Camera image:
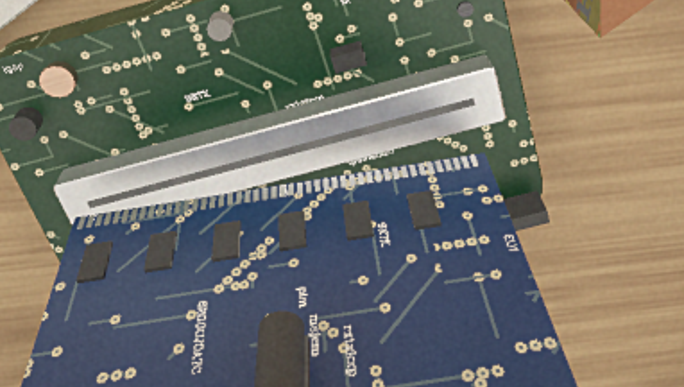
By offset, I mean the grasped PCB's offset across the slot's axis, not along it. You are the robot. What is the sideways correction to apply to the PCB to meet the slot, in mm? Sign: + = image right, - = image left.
-1 mm

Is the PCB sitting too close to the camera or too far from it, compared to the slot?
Too far

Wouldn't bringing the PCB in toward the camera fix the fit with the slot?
Yes

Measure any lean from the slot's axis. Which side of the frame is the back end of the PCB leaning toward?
Right

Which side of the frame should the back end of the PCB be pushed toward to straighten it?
Left

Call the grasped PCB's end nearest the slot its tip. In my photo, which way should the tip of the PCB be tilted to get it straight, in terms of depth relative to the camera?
Away from the camera

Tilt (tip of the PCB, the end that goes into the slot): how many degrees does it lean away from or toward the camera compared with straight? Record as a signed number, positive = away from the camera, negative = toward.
-7°

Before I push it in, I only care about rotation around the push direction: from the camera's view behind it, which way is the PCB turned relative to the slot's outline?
Clockwise

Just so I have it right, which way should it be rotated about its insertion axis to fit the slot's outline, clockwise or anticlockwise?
Anticlockwise

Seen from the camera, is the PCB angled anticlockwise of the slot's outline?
No
